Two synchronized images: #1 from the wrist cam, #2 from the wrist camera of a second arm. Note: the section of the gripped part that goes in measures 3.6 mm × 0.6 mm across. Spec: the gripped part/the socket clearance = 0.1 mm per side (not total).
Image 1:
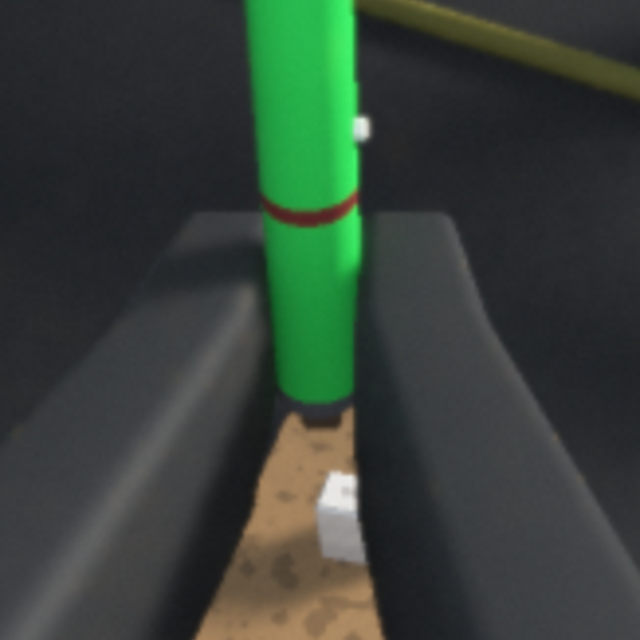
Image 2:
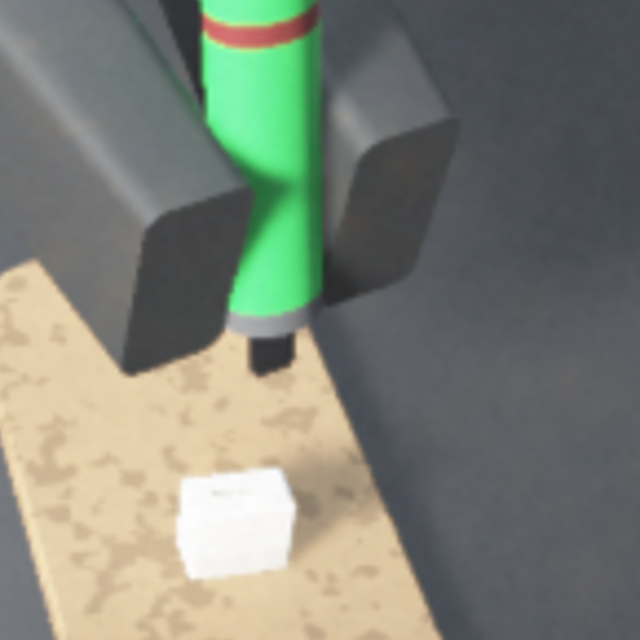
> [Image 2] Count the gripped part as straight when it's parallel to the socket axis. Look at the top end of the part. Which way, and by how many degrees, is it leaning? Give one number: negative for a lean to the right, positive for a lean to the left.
+7°
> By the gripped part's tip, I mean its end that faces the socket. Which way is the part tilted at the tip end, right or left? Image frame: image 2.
Right
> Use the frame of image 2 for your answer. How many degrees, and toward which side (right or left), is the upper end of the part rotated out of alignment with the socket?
7° to the left
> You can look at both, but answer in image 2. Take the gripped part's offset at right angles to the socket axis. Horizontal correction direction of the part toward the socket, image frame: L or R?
L
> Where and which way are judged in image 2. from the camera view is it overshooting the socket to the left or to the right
to the right
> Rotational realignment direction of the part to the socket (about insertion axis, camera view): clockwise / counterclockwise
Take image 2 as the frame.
clockwise
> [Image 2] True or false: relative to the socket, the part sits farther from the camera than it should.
True
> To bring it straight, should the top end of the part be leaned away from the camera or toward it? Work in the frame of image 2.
Lean it 3 degrees toward the camera.
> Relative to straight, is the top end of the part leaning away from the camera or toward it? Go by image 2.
It leans 3 degrees away from the camera.
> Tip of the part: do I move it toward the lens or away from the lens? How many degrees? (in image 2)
Away from the lens, 3°
